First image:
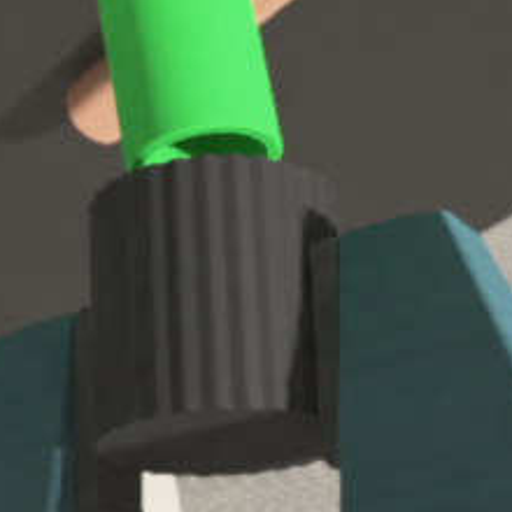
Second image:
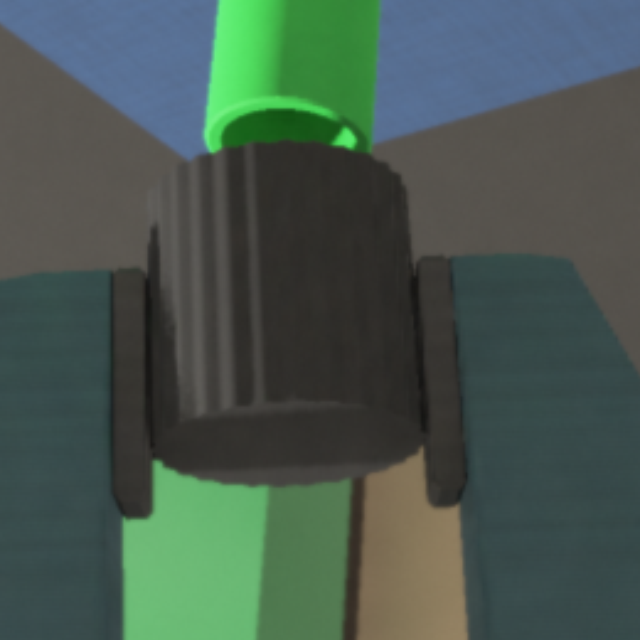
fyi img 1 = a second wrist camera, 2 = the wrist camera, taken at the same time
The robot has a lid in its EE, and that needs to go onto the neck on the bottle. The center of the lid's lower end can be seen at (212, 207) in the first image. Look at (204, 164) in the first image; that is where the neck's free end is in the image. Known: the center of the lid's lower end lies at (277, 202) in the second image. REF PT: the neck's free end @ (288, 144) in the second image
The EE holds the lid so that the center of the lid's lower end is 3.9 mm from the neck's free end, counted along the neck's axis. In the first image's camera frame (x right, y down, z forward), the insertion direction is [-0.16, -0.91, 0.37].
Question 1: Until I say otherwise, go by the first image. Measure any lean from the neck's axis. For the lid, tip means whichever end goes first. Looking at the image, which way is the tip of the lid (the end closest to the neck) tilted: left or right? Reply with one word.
right
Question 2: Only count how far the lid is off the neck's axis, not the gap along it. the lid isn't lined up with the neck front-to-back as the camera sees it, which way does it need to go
back, away from the camera
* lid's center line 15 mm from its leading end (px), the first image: (222, 417)
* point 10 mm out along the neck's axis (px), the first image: (228, 293)
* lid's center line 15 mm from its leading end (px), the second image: (287, 418)
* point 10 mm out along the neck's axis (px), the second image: (277, 279)
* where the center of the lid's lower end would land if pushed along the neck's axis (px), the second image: (281, 151)
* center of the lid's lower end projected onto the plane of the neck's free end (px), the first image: (203, 157)
